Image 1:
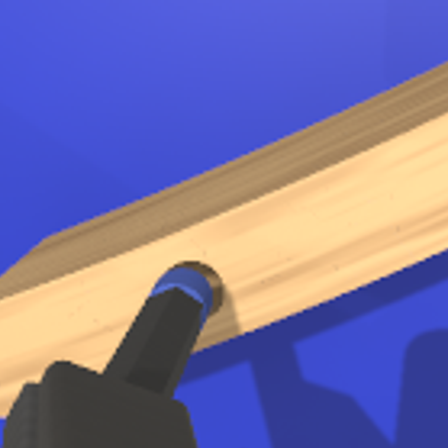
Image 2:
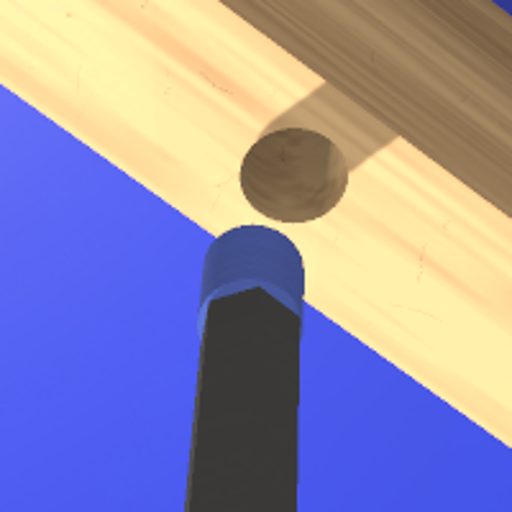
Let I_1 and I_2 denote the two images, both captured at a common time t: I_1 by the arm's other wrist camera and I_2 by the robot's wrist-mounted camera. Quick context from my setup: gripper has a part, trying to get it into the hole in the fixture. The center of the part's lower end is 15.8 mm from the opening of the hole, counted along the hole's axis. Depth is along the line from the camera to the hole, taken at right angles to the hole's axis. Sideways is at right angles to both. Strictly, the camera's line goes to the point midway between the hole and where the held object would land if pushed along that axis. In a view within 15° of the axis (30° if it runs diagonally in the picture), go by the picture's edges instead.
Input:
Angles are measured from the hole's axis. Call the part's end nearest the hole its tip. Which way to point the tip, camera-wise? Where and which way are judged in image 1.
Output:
Toward the camera.

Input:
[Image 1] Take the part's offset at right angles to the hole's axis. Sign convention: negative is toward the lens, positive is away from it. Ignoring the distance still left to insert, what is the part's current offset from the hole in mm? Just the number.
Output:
-4.7

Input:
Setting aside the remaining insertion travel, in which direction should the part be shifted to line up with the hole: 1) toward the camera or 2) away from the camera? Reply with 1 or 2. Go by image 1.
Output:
2

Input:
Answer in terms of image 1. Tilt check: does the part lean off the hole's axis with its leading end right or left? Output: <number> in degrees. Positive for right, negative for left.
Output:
-2
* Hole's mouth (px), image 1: (192, 291)
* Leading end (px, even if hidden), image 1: (183, 295)
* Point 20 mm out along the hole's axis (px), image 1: (169, 326)
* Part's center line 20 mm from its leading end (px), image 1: (166, 330)
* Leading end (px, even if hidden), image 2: (253, 264)
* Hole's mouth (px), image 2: (293, 176)
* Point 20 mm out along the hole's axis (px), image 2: (301, 284)
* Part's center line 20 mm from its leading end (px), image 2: (247, 382)
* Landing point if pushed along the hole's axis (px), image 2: (251, 180)
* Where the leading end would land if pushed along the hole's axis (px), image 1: (200, 269)

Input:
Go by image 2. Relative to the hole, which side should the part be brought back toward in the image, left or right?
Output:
Right
